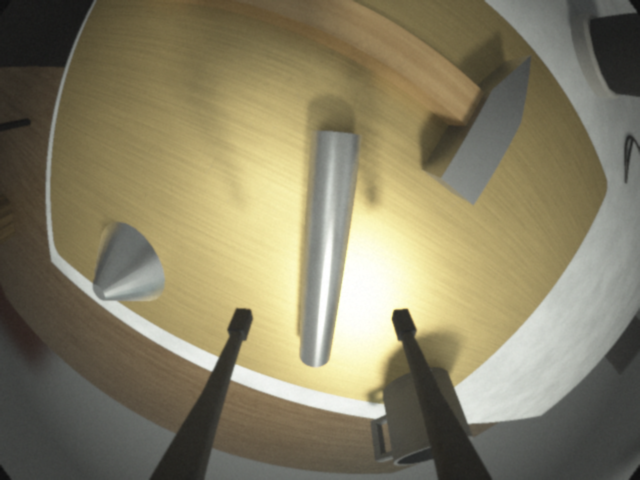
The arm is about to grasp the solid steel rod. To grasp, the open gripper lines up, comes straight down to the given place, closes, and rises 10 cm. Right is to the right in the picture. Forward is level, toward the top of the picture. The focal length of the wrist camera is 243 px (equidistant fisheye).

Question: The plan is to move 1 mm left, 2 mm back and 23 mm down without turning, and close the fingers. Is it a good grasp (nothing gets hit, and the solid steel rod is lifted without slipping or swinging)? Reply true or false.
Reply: false
